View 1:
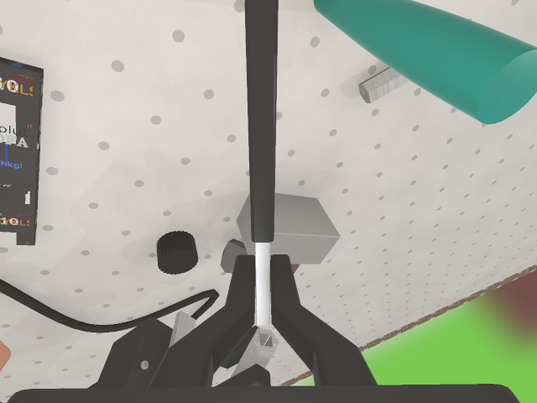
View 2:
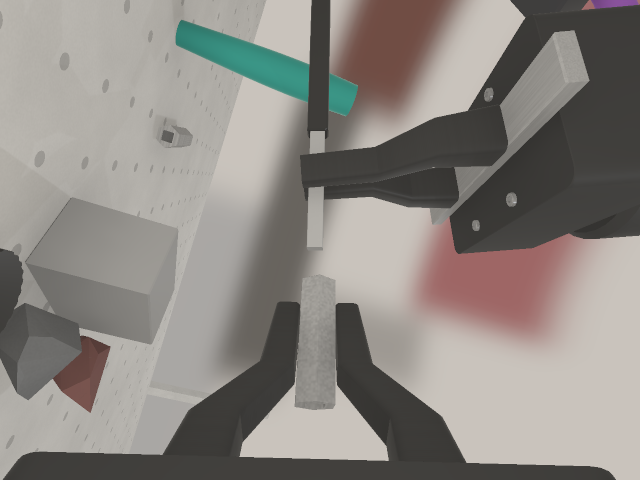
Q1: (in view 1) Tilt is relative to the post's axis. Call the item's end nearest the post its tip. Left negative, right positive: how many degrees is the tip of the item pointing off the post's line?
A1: 21°
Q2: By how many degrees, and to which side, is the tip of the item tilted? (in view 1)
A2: 21° to the right
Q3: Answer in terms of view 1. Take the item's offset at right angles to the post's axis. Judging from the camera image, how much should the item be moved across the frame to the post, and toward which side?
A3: 1.4 mm toward the left
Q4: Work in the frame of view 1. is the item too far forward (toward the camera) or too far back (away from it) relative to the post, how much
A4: too far forward, 1.6 mm
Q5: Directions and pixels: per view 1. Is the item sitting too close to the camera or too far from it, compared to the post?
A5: Too close
